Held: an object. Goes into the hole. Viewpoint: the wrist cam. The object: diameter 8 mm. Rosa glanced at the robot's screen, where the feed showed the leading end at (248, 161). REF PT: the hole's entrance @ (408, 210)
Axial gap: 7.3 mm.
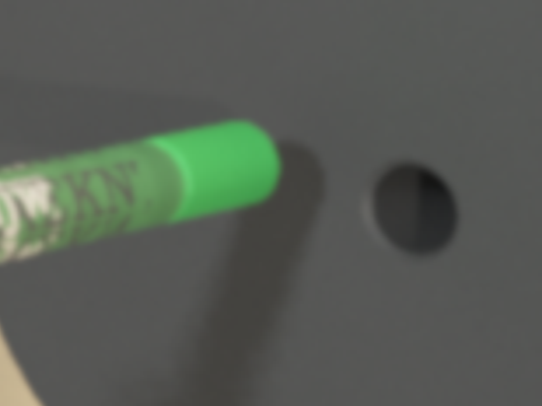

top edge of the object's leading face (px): (240, 131)
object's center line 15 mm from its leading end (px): (134, 186)
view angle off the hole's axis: 39°
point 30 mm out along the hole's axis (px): (162, 261)
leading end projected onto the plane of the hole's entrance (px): (303, 151)
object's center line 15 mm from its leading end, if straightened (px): (130, 182)
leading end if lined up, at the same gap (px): (352, 222)
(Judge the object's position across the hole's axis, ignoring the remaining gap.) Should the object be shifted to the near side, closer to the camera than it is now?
Yes
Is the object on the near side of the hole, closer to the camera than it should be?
No
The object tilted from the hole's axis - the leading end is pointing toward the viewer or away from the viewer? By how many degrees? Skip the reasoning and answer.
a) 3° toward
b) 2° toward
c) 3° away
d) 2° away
d
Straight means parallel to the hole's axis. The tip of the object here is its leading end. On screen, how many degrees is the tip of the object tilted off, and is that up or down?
2°, up
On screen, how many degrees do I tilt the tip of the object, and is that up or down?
2°, down
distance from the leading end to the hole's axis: 12 mm
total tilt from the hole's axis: 2°
